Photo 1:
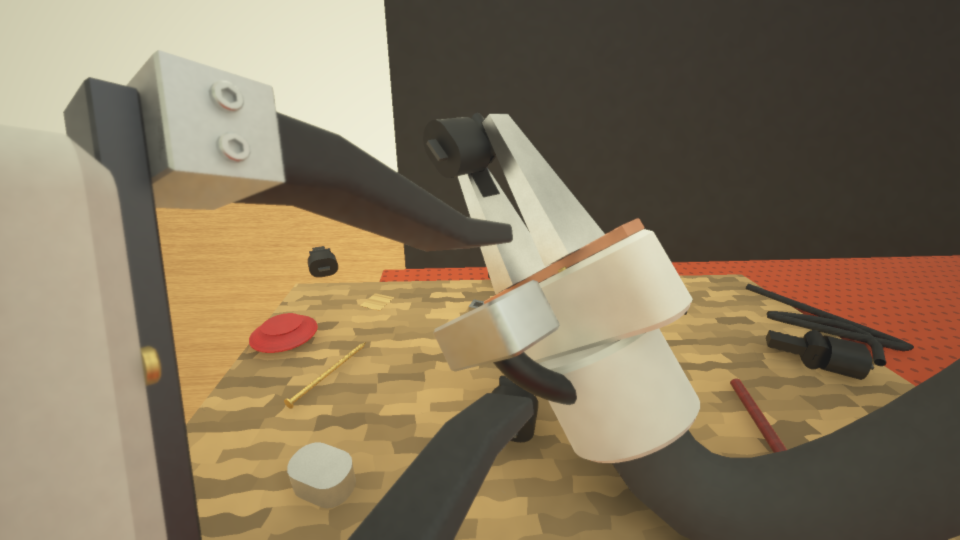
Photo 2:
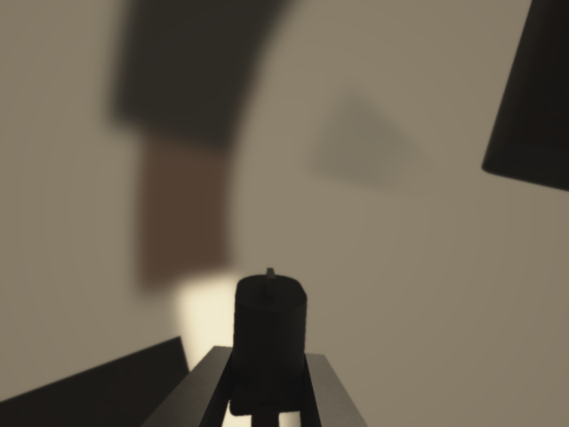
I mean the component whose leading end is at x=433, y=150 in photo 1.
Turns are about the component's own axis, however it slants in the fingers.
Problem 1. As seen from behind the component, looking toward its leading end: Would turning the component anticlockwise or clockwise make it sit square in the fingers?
Anticlockwise
